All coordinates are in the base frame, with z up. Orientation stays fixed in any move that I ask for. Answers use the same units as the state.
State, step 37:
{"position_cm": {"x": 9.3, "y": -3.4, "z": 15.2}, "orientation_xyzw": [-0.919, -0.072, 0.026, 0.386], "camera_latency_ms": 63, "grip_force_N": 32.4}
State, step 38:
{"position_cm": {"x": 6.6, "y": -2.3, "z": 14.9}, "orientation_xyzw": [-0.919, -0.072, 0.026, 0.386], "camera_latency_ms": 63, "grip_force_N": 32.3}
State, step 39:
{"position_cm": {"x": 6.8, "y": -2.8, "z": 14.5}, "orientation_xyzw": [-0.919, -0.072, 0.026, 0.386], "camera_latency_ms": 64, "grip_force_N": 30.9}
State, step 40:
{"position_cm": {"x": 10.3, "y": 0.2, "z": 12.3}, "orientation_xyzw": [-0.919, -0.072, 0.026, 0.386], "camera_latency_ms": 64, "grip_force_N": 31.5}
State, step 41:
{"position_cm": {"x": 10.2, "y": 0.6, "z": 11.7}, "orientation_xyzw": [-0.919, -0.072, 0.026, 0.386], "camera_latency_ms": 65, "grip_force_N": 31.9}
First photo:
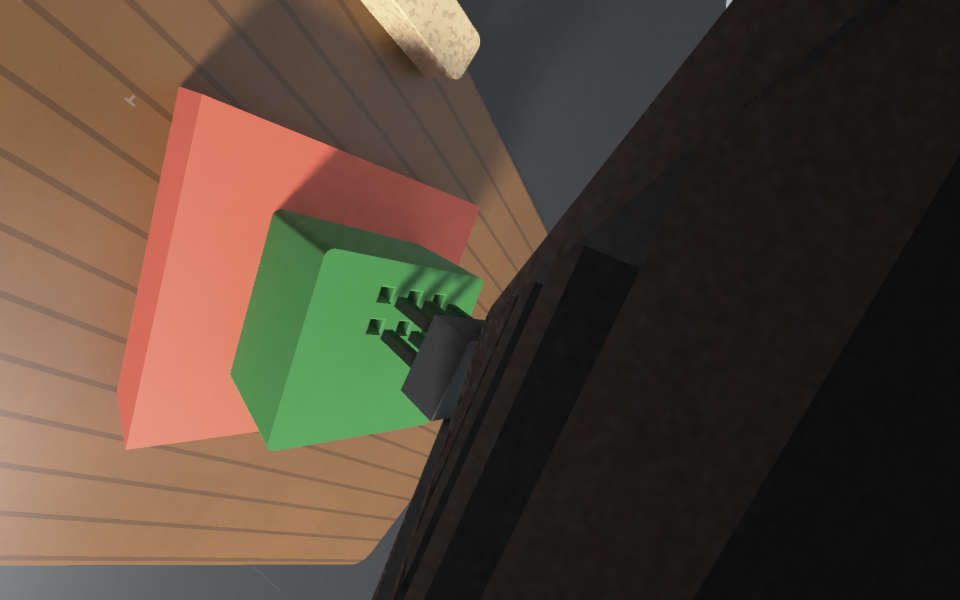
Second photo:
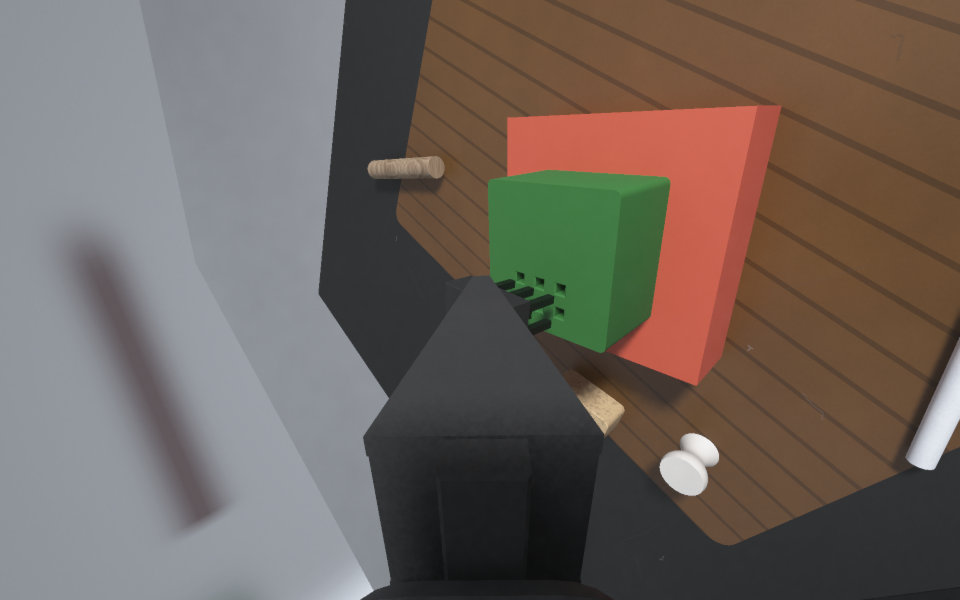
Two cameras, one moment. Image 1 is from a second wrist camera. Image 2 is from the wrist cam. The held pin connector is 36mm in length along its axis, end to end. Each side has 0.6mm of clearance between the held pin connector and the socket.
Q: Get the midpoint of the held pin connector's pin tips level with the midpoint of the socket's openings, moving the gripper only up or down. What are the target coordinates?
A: {"x": 10.2, "y": 0.6, "z": 10.9}

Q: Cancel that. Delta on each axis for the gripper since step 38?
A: {"x": 3.6, "y": 2.9, "z": -3.2}

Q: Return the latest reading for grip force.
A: 31.9 N
